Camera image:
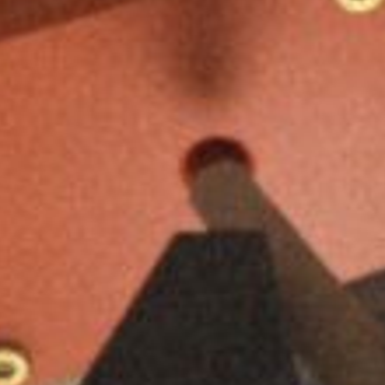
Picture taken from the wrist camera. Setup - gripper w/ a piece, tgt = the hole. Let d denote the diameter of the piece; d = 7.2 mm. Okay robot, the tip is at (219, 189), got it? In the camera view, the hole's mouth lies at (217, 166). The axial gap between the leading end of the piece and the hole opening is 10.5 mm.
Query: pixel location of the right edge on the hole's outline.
(249, 164)
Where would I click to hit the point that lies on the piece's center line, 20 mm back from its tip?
(284, 273)
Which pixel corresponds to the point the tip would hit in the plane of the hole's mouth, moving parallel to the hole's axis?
(217, 144)
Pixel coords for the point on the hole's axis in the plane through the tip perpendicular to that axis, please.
(220, 213)
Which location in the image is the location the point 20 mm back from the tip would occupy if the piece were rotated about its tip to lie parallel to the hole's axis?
(224, 295)
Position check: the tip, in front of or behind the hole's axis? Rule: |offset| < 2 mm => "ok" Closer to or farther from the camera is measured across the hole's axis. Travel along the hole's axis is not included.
In front
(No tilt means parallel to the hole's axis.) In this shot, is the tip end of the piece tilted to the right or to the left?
It's tilted to the left.
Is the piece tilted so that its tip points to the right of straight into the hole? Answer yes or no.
no
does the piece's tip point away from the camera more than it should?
yes
